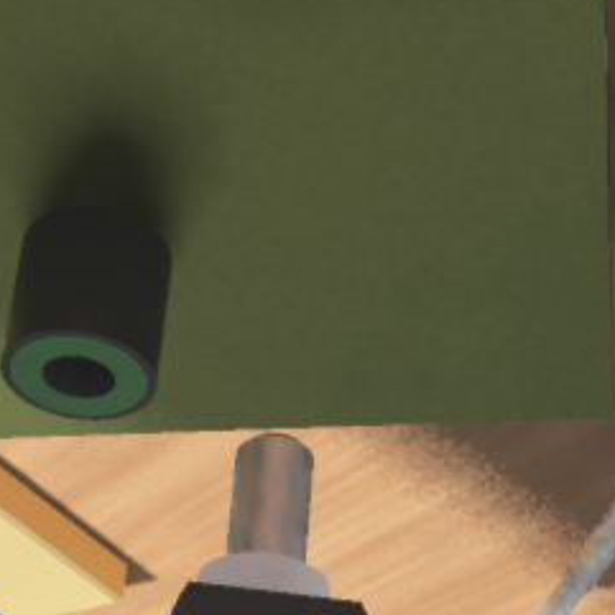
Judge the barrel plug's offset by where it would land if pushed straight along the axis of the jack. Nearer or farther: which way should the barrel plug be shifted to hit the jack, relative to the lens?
Farther

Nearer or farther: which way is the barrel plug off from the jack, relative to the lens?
Nearer

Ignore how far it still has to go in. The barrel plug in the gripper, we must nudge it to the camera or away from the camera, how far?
Away from the camera, 12.4 mm.

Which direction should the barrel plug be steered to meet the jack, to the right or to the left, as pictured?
It should be steered to the left.

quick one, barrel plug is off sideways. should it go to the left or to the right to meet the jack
to the left
